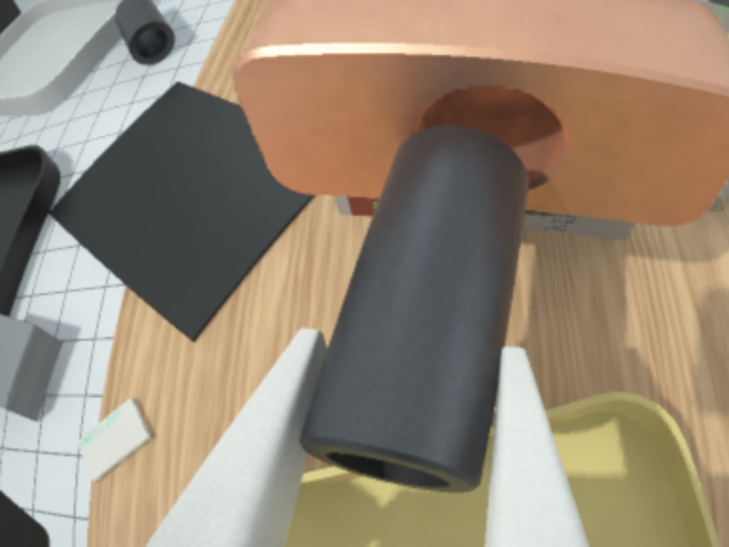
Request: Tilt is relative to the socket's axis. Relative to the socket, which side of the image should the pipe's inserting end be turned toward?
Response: Left

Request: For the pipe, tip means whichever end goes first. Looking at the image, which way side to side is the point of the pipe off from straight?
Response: Right

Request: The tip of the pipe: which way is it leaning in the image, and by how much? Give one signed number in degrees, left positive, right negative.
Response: -5°

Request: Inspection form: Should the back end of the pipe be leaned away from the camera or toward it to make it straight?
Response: The back end should be leaned 3° away from the camera.

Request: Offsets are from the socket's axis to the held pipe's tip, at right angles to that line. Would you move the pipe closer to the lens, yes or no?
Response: Yes

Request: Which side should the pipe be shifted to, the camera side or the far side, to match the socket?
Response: The camera side, 3.3 mm.

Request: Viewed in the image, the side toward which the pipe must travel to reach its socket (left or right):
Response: Right

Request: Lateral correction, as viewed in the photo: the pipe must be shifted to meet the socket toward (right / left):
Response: Right
